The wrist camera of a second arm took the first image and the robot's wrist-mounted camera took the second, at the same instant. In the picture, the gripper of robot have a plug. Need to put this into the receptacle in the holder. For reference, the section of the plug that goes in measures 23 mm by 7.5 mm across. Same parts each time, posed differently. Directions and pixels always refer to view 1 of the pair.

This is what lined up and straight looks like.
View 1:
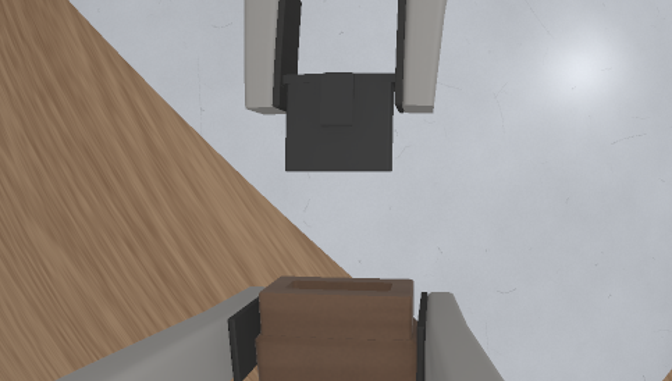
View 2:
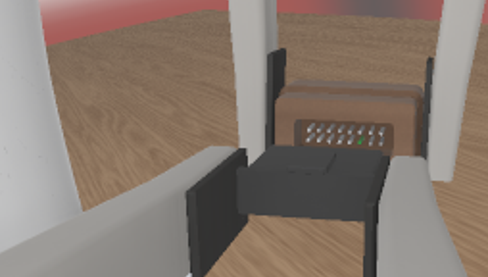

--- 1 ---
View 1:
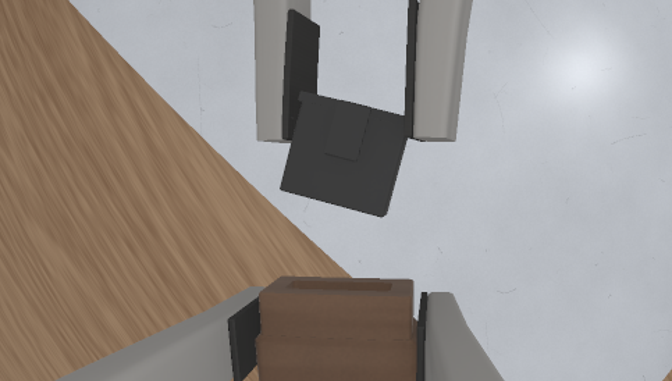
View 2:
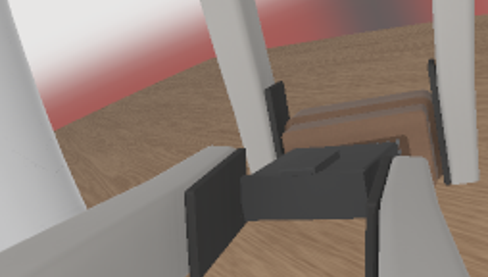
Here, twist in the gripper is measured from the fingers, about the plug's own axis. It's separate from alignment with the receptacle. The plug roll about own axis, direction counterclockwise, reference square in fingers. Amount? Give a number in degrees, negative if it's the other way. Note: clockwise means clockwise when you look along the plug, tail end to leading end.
10

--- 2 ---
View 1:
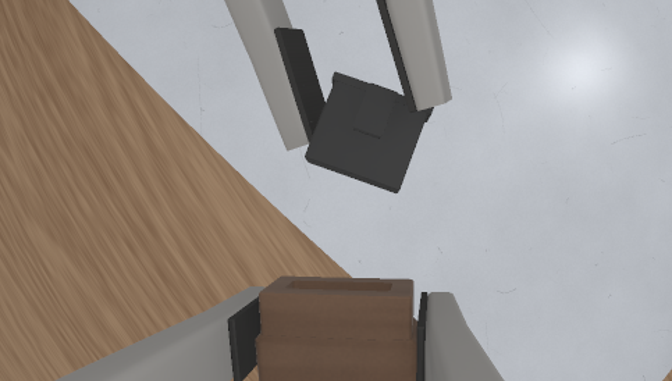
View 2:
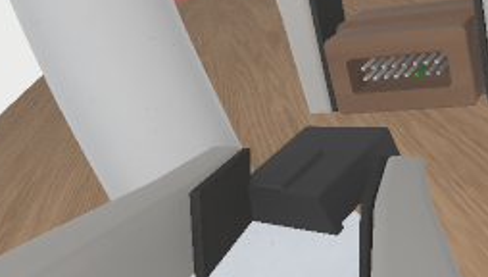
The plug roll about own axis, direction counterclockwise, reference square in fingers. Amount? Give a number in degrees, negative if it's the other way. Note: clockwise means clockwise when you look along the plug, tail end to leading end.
26
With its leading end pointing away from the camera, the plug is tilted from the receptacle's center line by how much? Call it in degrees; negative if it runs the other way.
-8

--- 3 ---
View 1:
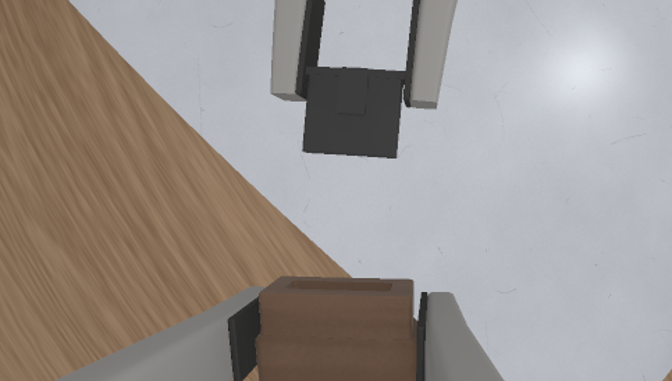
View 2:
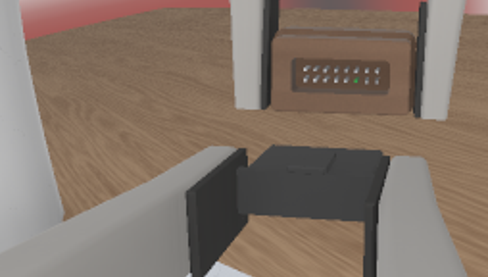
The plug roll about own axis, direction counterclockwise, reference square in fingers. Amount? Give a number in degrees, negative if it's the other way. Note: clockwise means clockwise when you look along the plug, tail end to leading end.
0
